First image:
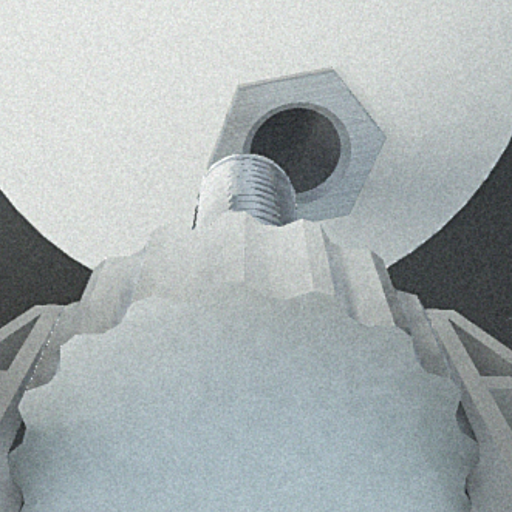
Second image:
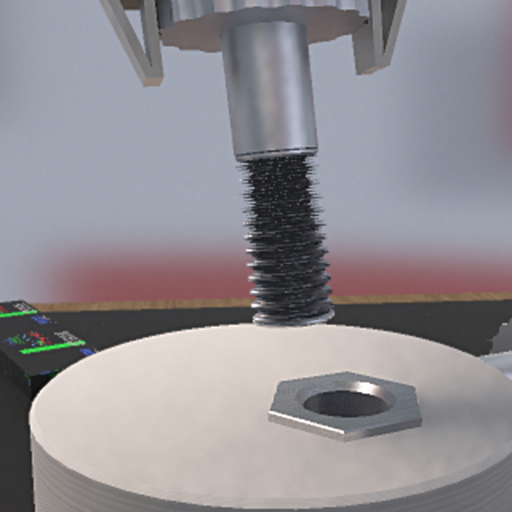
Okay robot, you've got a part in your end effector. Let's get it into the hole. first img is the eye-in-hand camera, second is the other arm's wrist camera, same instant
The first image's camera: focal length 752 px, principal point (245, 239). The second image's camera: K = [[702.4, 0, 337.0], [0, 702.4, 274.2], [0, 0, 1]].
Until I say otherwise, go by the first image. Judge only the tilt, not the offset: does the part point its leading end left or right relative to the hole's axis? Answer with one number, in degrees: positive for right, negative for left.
4
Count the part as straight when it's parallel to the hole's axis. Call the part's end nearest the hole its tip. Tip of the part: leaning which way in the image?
Right
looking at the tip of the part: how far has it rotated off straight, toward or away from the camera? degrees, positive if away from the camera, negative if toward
+6°
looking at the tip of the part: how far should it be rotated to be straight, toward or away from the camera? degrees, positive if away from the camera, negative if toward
-6°
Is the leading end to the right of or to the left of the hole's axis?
left
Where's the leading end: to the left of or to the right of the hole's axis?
left
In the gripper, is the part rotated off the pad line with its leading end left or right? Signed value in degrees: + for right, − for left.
0
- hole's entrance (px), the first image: (296, 155)
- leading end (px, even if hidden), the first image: (246, 198)
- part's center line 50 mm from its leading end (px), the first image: (244, 325)
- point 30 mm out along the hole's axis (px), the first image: (321, 214)
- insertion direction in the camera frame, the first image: [-0.10, -0.48, 0.87]
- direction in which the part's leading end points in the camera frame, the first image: [0.00, -0.41, 0.91]
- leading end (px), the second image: (294, 319)
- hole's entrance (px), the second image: (345, 397)
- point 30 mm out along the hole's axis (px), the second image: (349, 280)
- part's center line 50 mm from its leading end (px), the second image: (271, 105)
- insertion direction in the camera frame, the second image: [-0.03, 0.98, 0.19]
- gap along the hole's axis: 21.0 mm
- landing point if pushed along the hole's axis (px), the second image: (293, 403)
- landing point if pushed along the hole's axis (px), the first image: (237, 158)
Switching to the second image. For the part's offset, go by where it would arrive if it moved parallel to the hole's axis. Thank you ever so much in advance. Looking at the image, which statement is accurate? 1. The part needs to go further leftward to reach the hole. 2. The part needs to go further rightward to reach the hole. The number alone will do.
2
